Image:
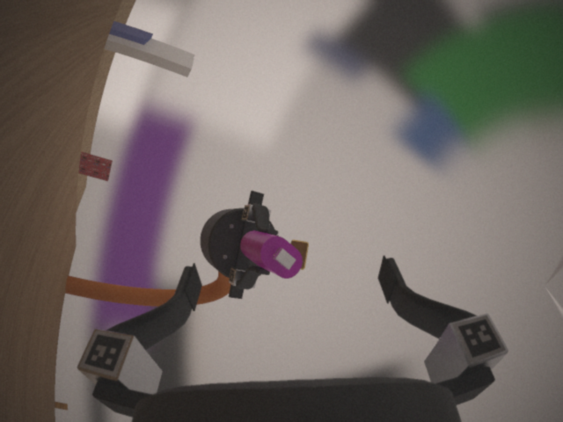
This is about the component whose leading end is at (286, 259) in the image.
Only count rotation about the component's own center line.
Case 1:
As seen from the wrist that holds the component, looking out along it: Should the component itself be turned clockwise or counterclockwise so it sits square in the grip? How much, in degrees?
Clockwise, 26°

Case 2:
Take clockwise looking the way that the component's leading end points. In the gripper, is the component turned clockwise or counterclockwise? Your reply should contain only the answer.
Counterclockwise
